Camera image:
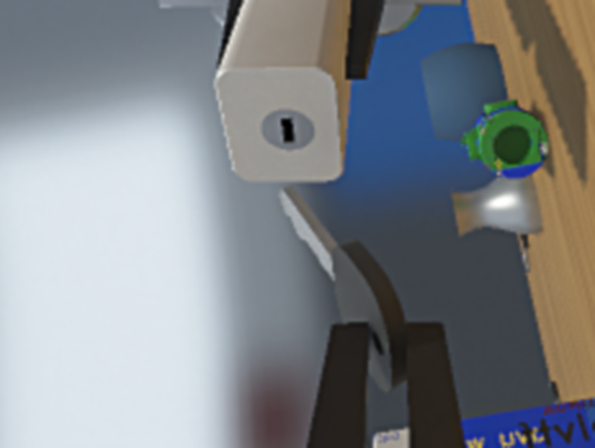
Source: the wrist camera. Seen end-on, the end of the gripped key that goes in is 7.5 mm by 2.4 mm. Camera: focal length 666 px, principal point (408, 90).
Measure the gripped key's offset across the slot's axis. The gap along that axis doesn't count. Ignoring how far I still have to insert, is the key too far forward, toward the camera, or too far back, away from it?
It's too far forward.
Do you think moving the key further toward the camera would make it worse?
Yes
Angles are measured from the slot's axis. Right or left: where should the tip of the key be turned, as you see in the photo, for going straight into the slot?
right
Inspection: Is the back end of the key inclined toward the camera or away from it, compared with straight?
The back end is inclined 21° toward the camera.
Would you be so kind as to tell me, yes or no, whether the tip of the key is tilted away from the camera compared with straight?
Yes
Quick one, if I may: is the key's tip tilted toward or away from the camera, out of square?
Away
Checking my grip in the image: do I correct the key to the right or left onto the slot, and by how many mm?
Left, 2.2 mm
